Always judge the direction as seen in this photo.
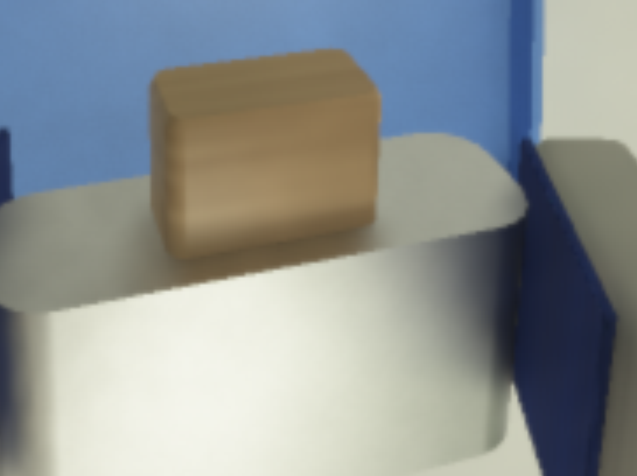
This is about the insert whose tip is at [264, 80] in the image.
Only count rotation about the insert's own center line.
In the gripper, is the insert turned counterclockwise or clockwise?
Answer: counterclockwise
